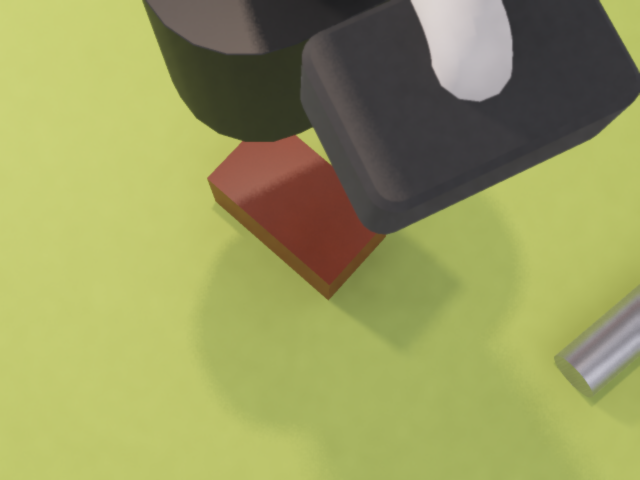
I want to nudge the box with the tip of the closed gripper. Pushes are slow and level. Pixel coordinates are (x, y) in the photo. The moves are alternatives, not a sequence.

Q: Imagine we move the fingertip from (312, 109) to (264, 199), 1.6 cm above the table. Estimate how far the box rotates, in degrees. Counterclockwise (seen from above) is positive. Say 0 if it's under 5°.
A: 50

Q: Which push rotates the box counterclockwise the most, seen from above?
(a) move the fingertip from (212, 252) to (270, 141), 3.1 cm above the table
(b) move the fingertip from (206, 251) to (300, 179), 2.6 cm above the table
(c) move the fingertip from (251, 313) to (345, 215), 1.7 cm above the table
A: (c)

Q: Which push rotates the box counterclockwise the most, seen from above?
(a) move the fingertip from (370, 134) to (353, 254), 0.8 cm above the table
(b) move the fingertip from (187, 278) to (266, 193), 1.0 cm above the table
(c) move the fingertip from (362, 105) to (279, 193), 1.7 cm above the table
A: (c)

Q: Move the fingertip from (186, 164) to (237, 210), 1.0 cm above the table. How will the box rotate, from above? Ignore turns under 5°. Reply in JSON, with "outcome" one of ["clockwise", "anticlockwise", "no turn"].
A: {"outcome": "anticlockwise"}
